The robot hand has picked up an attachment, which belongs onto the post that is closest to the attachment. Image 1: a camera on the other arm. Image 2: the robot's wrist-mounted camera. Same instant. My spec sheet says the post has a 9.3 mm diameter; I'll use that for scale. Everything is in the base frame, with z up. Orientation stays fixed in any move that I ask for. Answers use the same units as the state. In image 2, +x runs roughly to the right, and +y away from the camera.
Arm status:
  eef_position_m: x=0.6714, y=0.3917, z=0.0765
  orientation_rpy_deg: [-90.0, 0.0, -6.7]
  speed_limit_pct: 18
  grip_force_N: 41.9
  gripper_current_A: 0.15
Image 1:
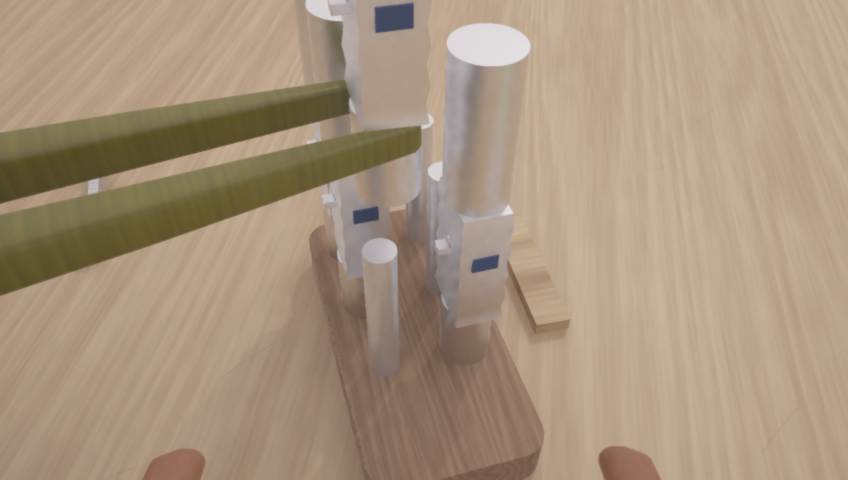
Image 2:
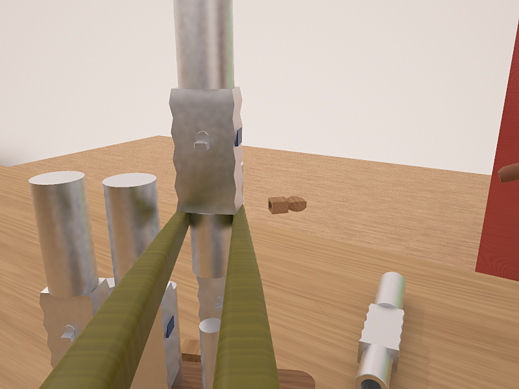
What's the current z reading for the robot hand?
0.0765 m
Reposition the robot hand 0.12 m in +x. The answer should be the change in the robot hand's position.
x=0.1200, y=0.0000, z=0.0000
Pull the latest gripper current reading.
0.15 A
